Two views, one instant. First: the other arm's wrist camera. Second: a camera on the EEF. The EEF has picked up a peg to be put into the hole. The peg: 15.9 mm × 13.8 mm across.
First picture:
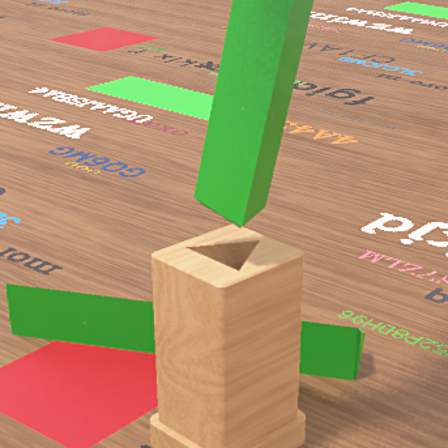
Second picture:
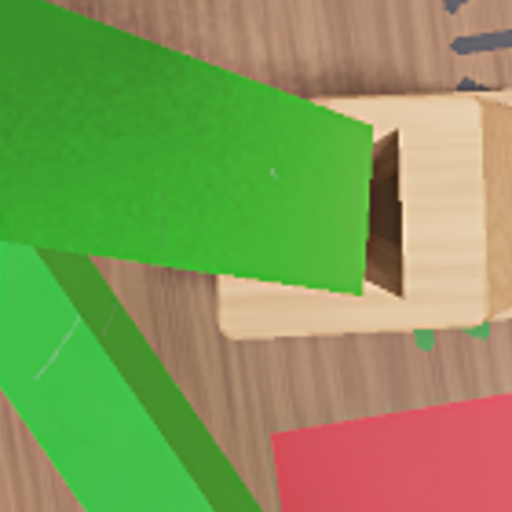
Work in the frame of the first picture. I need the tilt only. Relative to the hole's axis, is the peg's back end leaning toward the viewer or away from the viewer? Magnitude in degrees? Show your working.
If it were straight, the peg would be seen about 68° from end-on
It's seen about 70° from end-on
Its back end leans 70 - 68 = 2° away from the viewer, so its leading end points toward the viewer
Answer: 2° away
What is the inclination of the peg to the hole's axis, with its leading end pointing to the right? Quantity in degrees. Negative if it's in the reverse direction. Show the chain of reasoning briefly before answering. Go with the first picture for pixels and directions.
Leading end at (232, 214)
30 mm back along its center line: (264, 71)
If it were straight, that would be at (233, 69)
The difference has a component of 31.2 px to the right
At about 5.13 px/mm, that's 31.2 / 5.13 = 6.1 mm
Its back end leans asin(6.1 / 30) = 12° that way, so its leading end points to the left
Answer: -12
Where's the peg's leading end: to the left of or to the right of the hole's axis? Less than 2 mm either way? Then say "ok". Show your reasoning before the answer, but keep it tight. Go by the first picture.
Leading end at (232, 214), hole at (228, 252)
Gap along the axis ≈ 8.7 mm
Pushed straight in, it lands at (232, 252)
Its miss has a component of 4.8 px to the right
Scale that way ≈ 4.68 px/mm
Offset = 4.8 / 4.68 = 1.0 mm
Answer: ok
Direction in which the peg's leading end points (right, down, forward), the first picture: [-0.22, 0.85, 0.47]
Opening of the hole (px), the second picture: (350, 215)
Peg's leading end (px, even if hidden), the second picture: (323, 211)
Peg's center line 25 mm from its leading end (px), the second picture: (207, 182)
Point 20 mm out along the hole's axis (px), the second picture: (306, 220)
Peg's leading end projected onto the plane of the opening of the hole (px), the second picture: (341, 209)
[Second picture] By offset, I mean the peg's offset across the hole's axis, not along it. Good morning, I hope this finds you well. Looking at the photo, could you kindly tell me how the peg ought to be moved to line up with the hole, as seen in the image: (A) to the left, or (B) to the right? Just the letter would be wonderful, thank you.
B
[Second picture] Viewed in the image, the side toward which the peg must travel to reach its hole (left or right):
Right
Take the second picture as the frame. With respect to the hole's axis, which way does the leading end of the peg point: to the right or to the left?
Right
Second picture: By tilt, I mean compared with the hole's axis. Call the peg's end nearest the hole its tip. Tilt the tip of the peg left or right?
Left
